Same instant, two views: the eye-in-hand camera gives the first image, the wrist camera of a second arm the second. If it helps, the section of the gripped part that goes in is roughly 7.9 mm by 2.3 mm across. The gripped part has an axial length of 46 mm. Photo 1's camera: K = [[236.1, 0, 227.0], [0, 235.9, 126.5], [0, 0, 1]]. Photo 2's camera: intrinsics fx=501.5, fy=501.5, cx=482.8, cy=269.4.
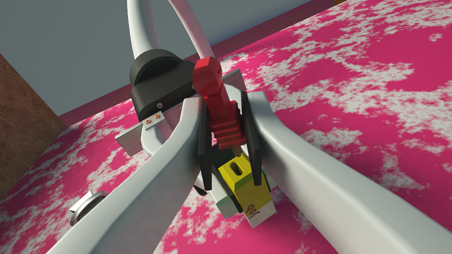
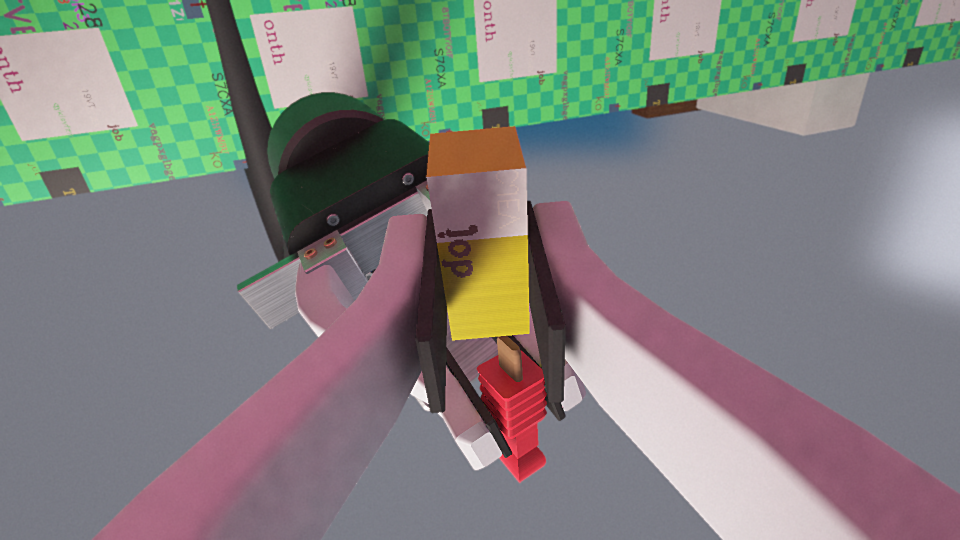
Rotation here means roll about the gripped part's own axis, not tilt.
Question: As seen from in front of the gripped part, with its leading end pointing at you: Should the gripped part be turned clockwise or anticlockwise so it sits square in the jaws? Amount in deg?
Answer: 7 deg clockwise

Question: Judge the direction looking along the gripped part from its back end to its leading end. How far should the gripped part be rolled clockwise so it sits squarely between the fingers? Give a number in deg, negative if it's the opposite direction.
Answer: -7

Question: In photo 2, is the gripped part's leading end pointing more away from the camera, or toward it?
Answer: toward

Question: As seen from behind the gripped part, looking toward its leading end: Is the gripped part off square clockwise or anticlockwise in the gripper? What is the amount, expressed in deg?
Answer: 7 deg clockwise
